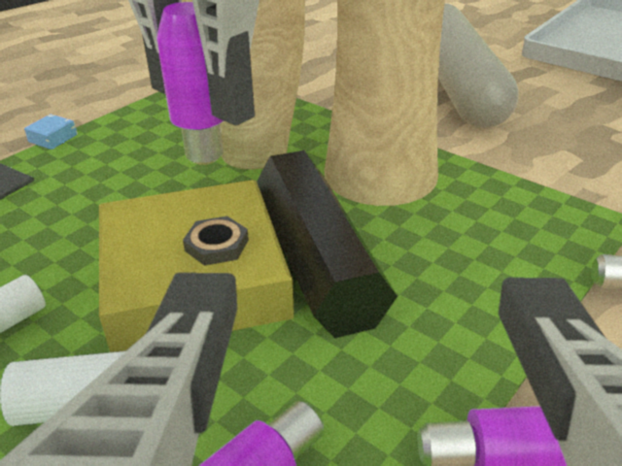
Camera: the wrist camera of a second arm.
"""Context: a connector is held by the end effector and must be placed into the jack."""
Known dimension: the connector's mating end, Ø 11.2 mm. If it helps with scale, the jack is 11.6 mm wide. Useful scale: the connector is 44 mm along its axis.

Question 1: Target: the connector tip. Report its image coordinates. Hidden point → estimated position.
(205, 157)
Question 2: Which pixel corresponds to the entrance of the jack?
(215, 234)
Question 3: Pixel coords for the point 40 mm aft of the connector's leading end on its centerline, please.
(187, 25)
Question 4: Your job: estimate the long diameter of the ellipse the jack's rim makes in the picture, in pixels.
36 px
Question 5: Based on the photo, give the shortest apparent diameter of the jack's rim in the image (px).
21 px
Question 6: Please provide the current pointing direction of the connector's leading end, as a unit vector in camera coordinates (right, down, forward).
[0.02, 0.80, 0.61]
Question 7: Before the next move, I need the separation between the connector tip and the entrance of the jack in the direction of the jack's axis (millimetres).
29 mm
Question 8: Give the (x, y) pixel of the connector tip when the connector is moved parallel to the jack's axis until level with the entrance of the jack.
(215, 234)
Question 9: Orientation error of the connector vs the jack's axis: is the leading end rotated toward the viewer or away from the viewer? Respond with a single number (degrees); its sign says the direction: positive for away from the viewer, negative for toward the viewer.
0
